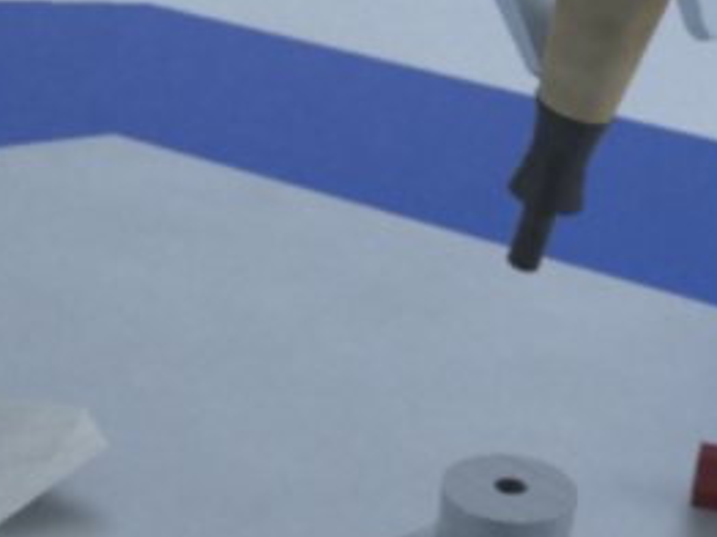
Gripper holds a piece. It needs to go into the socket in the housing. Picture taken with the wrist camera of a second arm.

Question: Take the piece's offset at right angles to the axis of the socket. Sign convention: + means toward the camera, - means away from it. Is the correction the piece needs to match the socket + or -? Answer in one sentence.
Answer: The correction is -.
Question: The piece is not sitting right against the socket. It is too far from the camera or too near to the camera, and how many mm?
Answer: Too near to the camera, by 1.3 mm.
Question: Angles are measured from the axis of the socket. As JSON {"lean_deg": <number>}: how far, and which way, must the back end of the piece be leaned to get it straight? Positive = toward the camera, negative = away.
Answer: {"lean_deg": -13}
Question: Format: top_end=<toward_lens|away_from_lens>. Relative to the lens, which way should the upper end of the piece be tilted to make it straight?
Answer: top_end=away_from_lens
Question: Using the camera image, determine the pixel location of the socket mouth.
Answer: (510, 486)
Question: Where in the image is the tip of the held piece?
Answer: (522, 263)
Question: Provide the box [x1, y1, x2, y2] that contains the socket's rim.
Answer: [493, 478, 527, 495]
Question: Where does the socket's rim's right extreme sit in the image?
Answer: (527, 488)
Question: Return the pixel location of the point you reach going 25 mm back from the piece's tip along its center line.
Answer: (595, 45)
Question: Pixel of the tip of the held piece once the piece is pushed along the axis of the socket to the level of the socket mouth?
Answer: (492, 489)
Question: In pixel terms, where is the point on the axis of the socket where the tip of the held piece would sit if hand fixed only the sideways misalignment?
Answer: (542, 262)
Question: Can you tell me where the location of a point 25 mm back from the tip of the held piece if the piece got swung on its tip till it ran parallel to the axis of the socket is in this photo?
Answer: (555, 22)
